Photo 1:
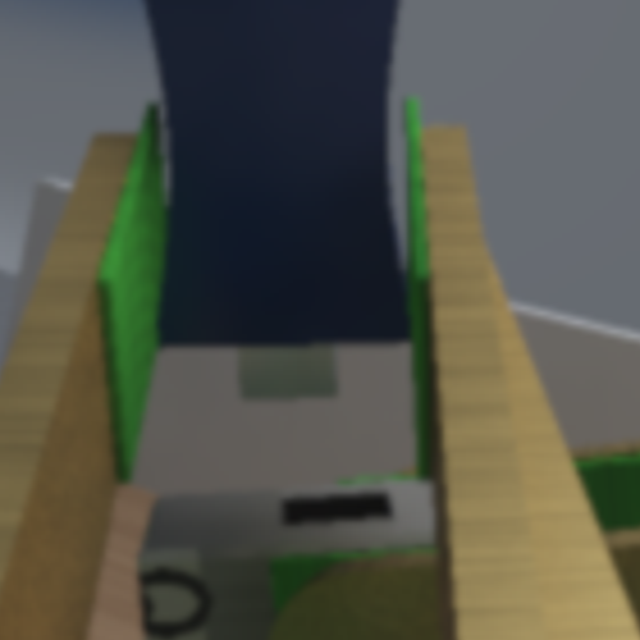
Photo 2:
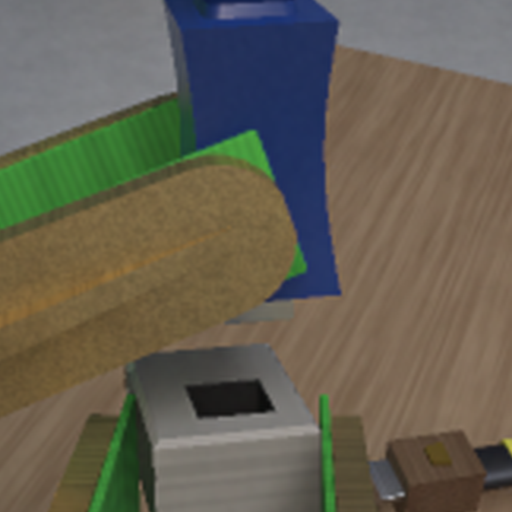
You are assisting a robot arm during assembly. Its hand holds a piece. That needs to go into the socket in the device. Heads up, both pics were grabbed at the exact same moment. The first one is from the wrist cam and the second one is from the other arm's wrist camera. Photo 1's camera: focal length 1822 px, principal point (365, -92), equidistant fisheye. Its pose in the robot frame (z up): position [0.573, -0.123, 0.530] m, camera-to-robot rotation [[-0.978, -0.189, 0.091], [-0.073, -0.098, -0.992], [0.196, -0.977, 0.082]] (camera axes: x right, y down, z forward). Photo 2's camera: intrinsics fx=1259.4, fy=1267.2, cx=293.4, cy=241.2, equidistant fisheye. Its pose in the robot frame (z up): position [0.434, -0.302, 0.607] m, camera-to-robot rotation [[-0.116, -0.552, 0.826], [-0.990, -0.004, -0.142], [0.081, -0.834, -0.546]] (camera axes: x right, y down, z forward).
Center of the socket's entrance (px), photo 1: (336, 507)
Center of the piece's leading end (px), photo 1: (291, 388)
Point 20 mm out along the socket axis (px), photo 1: (323, 330)
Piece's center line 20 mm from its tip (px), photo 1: (284, 211)
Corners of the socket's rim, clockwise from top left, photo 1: (283, 498), (385, 491), (391, 517), (283, 525)
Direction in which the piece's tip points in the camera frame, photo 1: [0.03, 1.00, -0.03]
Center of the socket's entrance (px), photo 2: (229, 398)
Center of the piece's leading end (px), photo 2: (253, 308)
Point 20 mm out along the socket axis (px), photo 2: (228, 275)
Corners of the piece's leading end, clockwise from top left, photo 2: (216, 298), (280, 292), (292, 318), (225, 324)
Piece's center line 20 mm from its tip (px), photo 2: (249, 183)
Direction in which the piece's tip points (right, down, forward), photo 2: [0.02, 0.93, 0.36]
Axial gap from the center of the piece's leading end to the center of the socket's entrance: 12.9 mm
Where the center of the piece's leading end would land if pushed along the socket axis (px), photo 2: (253, 384)
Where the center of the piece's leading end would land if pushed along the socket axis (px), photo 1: (299, 499)
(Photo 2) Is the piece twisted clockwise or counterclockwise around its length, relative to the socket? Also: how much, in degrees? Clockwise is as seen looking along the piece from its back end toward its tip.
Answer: 3° clockwise
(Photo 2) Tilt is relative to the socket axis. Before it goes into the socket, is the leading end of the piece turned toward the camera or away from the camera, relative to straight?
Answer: away
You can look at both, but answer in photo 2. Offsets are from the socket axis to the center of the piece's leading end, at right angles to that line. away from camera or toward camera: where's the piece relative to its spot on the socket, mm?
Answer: away from camera, 4.9 mm
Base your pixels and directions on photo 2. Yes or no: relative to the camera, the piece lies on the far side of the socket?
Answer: Yes
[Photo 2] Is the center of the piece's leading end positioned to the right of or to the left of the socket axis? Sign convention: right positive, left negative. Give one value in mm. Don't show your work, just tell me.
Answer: +3.8
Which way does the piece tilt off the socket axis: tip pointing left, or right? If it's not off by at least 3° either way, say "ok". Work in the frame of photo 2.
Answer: ok
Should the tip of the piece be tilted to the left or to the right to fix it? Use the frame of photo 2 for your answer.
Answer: The tip should be tilted to the left.
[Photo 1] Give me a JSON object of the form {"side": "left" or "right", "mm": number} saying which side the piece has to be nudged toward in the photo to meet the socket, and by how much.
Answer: {"side": "right", "mm": 4.0}
